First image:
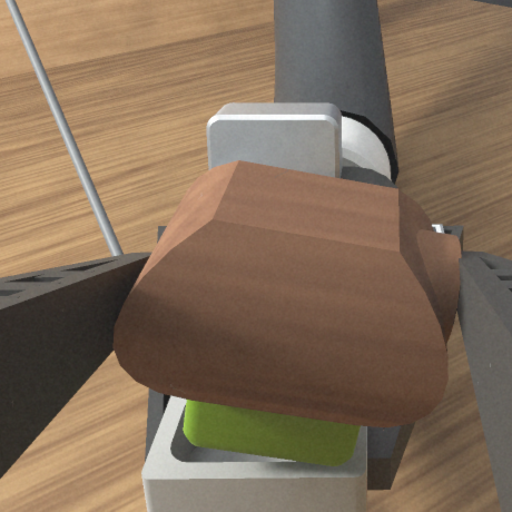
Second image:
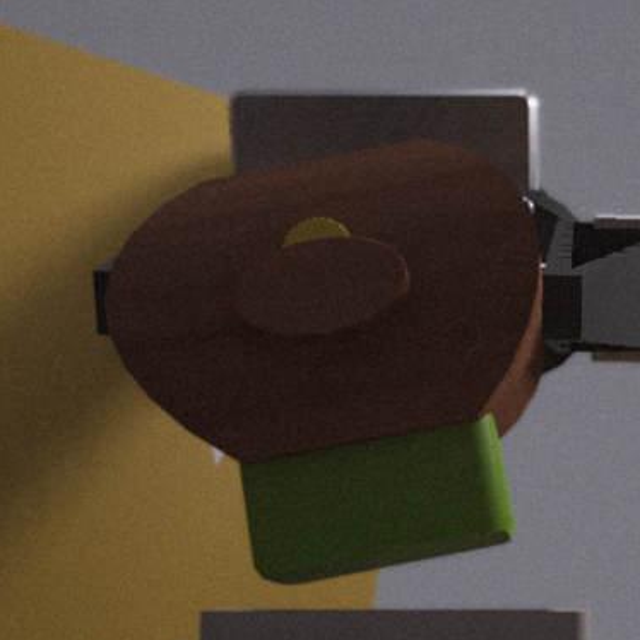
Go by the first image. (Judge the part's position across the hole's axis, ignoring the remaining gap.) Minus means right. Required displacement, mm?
2 mm

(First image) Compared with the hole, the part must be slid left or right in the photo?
Left

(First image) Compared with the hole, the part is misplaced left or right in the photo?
Right

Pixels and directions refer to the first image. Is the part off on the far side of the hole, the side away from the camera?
No

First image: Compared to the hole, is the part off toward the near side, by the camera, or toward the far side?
Toward the near side, 6 mm.

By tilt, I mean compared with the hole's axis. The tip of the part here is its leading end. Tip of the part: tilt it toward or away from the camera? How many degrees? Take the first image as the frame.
Toward, 6°

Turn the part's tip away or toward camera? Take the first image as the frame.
toward

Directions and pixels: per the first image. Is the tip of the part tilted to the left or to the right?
The tip is tilted to the left.

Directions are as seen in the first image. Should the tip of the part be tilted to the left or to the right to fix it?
The tip should be tilted to the right.

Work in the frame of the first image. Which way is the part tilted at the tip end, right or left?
Left
